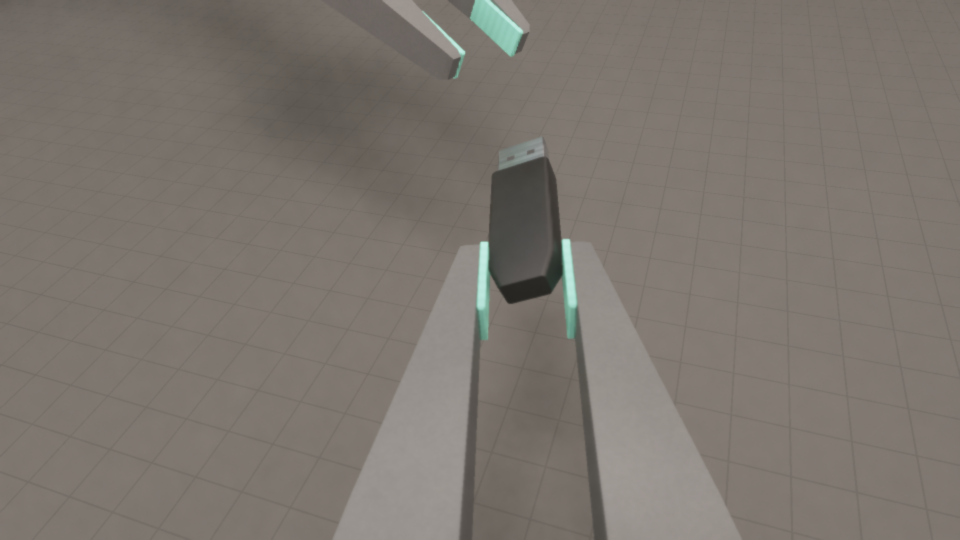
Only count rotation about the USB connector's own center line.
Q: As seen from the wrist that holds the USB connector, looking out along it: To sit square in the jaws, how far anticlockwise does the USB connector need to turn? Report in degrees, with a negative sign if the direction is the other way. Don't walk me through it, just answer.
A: -18
